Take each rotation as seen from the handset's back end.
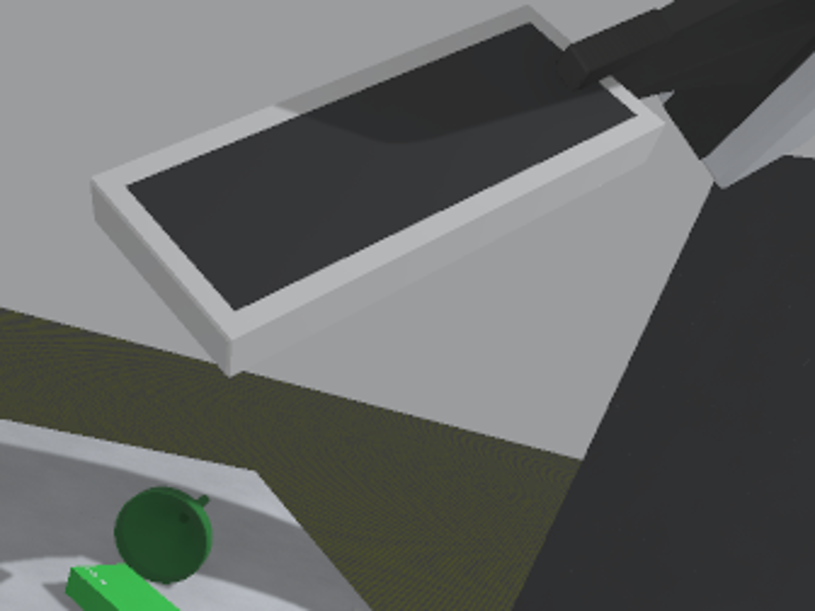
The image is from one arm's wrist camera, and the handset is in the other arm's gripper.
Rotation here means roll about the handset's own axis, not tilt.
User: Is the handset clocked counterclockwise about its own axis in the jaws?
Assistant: no
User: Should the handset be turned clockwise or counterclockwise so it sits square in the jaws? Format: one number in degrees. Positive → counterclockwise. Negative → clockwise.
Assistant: 15
